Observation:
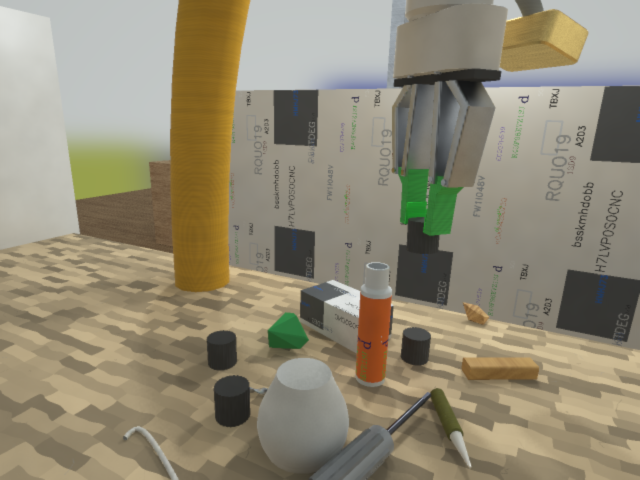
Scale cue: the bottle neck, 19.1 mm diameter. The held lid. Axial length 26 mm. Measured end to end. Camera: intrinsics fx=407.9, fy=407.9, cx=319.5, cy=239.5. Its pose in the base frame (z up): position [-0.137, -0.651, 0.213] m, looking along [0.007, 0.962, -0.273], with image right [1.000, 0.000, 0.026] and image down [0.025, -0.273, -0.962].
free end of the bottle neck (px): [377, 266]
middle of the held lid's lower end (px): [422, 250]
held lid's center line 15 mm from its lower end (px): [423, 232]
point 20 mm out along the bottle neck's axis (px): [379, 242]
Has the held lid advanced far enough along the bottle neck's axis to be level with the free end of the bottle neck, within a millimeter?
no
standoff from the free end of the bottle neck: 10.0 mm
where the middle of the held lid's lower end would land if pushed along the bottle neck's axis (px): [421, 261]
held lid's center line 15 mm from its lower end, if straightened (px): [423, 232]
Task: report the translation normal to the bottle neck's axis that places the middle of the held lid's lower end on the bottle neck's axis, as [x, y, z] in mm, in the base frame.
[-38.4, -14.1, 0.0]
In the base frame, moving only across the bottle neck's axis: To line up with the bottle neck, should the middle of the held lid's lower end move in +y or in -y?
-y
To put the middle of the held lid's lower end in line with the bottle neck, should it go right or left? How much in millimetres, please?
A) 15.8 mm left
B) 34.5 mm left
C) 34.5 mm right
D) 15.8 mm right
B
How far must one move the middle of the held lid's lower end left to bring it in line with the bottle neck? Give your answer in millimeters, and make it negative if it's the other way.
34.5
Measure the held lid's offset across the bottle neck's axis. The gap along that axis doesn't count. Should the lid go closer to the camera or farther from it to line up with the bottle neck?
Closer
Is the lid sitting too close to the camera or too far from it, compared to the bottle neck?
Too far
